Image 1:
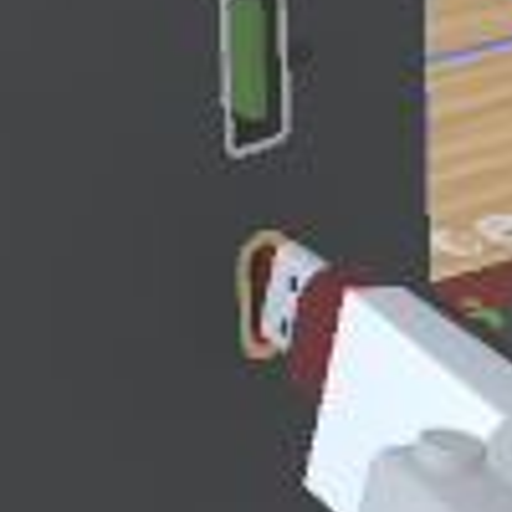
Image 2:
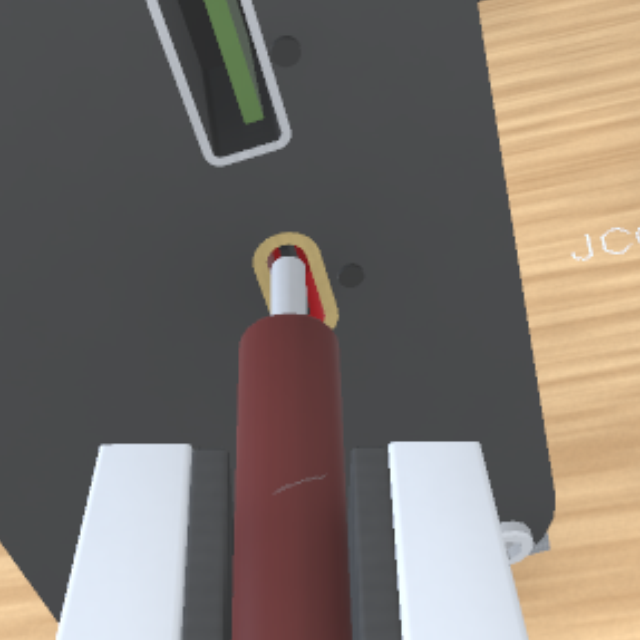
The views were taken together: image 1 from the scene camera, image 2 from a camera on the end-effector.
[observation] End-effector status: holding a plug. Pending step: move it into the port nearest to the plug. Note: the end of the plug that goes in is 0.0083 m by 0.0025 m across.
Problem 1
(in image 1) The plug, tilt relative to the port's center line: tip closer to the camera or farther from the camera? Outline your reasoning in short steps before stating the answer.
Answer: If it were straight, the plug would be seen about 44° from end-on
It's seen about 40° from end-on
Its rear end leans 44 - 40 = 4° closer to the camera, so its tip points farther from the camera
Answer: farther
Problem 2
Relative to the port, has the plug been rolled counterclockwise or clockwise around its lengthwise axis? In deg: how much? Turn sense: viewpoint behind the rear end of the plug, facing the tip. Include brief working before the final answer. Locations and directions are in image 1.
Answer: Across its tip, its midline runs from (269, 337) to (289, 239)
Matched to the port, that would run from (280, 335) to (278, 241)
So it's rolled about 14° clockwise
Answer: 14° clockwise
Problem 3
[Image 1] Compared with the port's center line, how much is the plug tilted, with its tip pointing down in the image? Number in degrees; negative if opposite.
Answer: -6
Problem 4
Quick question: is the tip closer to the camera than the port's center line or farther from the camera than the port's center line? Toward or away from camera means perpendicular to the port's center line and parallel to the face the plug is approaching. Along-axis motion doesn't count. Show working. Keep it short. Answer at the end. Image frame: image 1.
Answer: Image 1: tip at (279, 288), port at (265, 294)
Image 2: tip at (288, 297), port at (296, 289)
Let g be the gap along the axis, d the offset away from image 1's camera, and s the offset downward in image 1
s ≈ -0.9 mm
In image 1 it looks 0.8 mm out along the axis: 0.7 g + 0.72 d = 0.8
In image 2 it looks -0.7 mm across the axis (right is positive): 0.85 d - 0.53 s = -0.7
Solving: g = 2.6 mm, d = -1.4 mm
Answer: closer
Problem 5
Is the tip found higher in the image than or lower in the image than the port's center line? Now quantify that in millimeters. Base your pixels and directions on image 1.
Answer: 0.9 mm higher
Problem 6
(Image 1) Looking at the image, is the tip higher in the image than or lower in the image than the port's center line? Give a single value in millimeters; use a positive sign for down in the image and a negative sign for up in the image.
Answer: -0.9
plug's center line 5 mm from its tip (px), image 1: (313, 313)
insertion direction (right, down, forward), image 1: [-0.67, -0.41, 0.62]
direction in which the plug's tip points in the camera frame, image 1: [-0.57, -0.47, 0.67]
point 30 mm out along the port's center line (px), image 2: (355, 595)
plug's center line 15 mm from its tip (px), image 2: (290, 447)
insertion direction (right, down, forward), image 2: [-0.12, -0.74, 0.66]
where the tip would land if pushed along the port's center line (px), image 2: (284, 275)
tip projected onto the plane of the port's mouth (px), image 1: (259, 278)
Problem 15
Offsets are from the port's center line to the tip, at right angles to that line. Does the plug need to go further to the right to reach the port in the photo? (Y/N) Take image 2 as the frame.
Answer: Y
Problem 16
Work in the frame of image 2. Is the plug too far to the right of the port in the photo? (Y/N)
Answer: N
